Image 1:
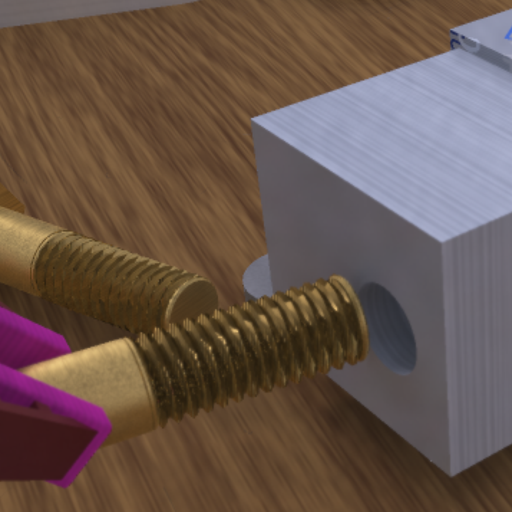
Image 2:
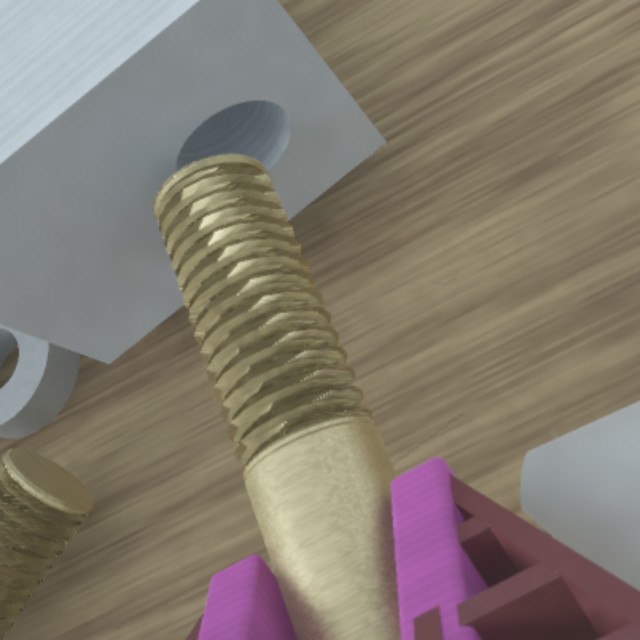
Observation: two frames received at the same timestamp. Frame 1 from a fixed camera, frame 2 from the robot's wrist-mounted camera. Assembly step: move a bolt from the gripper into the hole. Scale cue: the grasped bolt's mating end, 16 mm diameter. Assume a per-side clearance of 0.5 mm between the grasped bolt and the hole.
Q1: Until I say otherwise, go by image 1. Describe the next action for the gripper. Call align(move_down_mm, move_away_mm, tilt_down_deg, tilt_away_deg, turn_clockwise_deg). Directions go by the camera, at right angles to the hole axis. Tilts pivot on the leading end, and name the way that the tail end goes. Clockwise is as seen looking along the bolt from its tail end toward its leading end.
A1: align(4.3, -3.5, 6, -7, 0)
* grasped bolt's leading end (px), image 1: x=351, y=317
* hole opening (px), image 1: x=386, y=328
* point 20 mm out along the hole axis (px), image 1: x=286, y=375
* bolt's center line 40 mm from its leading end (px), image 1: x=120, y=389
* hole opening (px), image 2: x=234, y=150
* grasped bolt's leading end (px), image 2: x=210, y=190
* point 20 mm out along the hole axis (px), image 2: x=308, y=259
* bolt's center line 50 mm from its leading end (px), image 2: x=355, y=569
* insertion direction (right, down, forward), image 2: [-0.51, -0.69, 0.51]
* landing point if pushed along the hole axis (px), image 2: x=199, y=172
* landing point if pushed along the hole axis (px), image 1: x=367, y=309
